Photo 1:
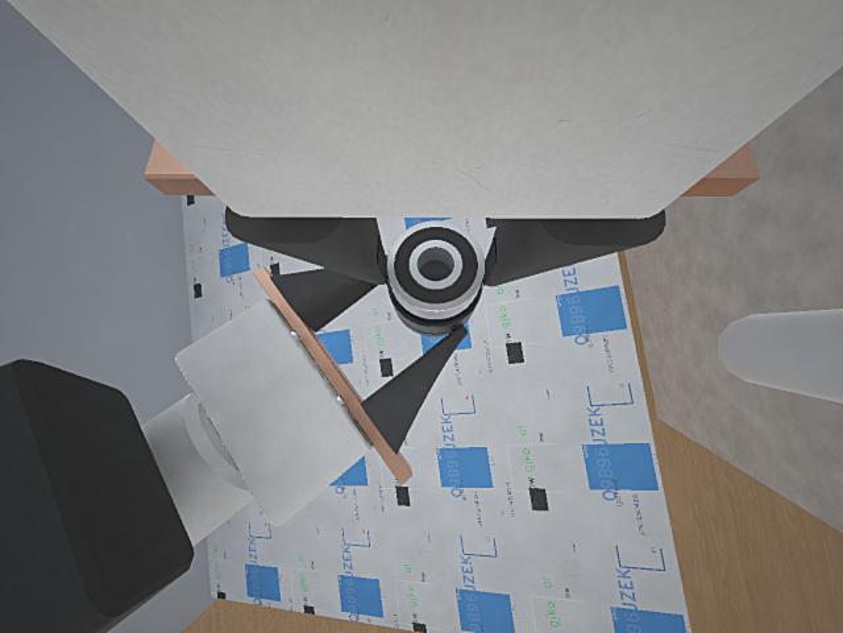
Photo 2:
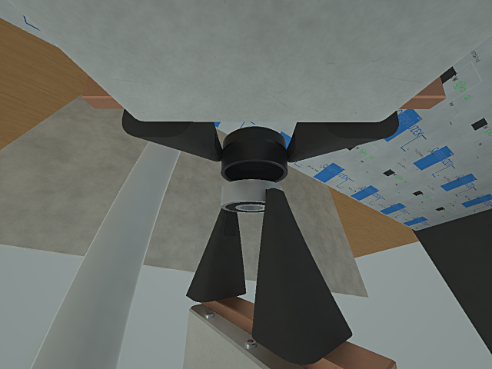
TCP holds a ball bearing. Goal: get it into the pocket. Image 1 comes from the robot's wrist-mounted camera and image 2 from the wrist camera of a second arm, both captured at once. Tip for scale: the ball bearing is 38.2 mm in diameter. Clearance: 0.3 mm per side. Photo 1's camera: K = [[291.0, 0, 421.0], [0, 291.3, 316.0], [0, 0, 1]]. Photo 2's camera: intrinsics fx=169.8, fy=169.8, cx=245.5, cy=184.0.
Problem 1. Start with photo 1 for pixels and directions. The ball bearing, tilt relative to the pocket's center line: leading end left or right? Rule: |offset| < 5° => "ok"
ok

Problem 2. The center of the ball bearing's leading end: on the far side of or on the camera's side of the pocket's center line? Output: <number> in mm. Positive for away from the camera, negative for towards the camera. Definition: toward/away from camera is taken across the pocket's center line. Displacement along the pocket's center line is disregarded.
-2.1
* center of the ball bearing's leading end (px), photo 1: (435, 275)
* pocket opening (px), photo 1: (434, 280)
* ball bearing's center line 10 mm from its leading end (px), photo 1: (435, 265)
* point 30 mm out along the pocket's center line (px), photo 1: (436, 249)
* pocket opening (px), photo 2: (254, 175)
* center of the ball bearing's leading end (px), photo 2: (251, 189)
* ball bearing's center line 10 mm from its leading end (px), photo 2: (251, 205)
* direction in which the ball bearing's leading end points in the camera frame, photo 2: [0.01, -0.94, 0.33]
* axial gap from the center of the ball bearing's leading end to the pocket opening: 10.5 mm
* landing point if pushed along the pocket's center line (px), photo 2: (251, 174)
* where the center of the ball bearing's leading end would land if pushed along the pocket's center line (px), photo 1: (434, 284)

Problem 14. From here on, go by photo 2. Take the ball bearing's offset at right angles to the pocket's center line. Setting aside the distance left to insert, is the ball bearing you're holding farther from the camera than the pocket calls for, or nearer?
Nearer
